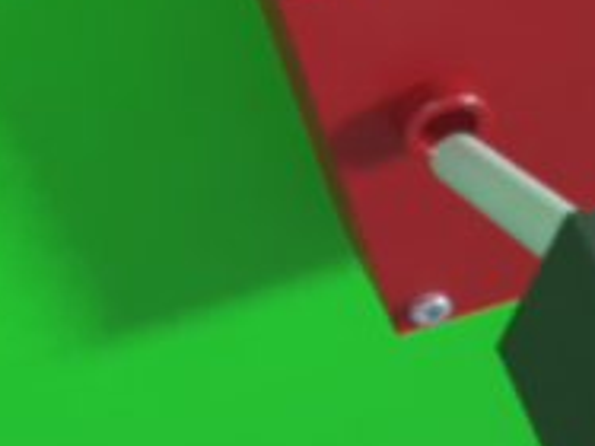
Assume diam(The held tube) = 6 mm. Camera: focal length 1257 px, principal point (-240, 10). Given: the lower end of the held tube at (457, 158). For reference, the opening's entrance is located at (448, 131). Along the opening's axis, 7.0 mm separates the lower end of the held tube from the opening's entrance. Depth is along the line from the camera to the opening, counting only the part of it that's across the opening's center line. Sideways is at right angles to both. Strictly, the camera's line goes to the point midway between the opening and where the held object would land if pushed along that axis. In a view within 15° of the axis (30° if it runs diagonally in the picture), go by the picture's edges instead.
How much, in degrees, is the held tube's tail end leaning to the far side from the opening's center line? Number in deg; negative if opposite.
-18
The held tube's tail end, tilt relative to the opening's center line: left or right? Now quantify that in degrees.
Right, 12°
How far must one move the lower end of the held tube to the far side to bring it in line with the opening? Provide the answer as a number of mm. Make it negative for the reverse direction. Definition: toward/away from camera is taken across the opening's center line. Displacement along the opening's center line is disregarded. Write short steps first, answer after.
Tip at (457, 158), opening at (448, 131)
Gap along the axis ≈ 7.0 mm
Pushed straight in, it lands at (432, 119)
Its miss has a component of 17.6 px to the near side
Scale that way ≈ 5.52 px/mm
Offset = 17.6 / 5.52 = 3.2 mm
=> 3.2
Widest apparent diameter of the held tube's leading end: 53 px
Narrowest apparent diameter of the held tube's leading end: 45 px
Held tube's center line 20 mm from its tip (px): (552, 229)
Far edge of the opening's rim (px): (459, 147)
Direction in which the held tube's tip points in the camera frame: [0.03, -0.26, 0.97]
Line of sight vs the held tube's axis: 34°
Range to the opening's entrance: 18.2 cm
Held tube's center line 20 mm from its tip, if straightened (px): (540, 285)
